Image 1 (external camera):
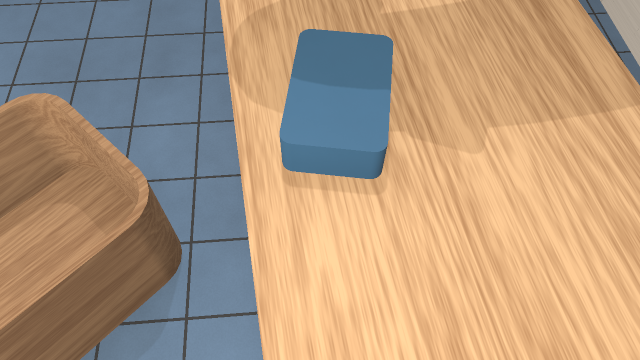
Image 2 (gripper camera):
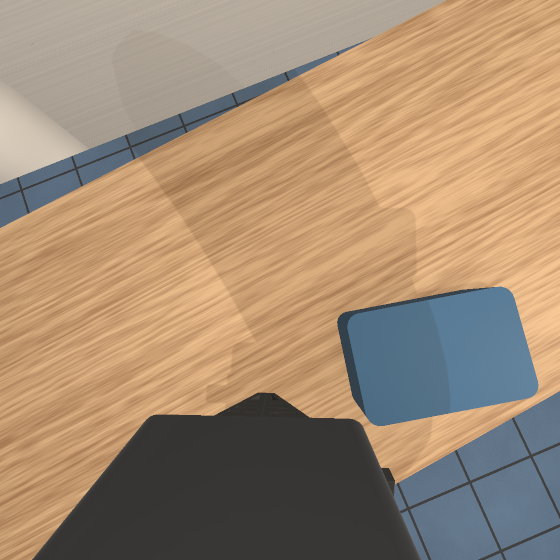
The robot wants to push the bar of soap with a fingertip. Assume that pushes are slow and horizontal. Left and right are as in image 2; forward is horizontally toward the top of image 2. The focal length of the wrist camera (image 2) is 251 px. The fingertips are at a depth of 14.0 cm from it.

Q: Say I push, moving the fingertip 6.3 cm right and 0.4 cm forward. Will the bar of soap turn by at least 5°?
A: Yes

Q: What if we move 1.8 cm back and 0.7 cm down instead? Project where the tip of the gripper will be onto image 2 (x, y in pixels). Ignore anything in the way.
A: (266, 427)

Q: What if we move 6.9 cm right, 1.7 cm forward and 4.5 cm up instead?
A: (440, 398)

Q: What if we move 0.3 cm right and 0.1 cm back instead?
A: (270, 400)

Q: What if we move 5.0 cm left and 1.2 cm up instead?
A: (167, 407)

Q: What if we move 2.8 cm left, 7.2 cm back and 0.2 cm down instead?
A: (213, 536)
